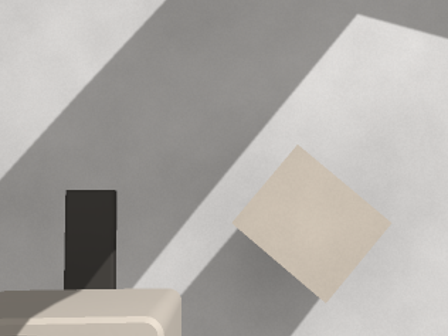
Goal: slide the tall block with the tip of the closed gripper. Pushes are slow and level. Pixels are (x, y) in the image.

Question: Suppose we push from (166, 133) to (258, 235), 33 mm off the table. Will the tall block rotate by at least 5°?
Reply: Yes.
